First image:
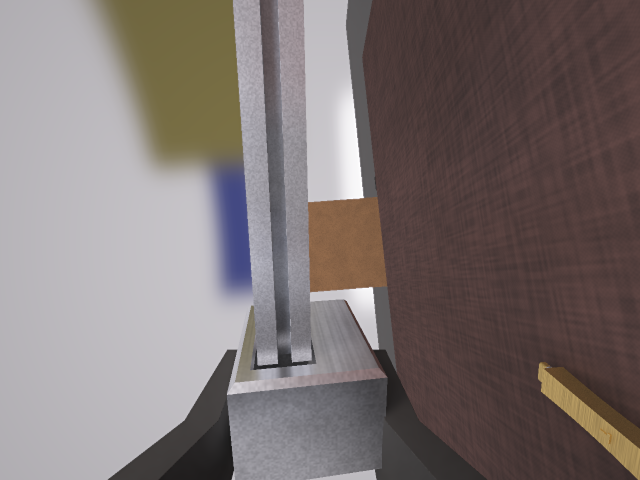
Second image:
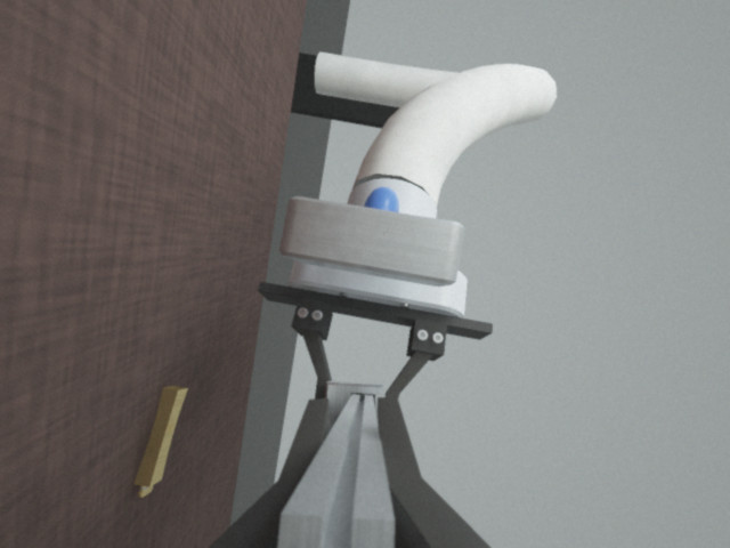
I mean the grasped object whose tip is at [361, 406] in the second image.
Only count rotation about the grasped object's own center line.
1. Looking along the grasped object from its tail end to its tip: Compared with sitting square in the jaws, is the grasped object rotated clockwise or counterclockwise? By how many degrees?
clockwise, 4.1°
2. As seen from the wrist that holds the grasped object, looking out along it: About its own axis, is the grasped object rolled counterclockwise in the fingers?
no
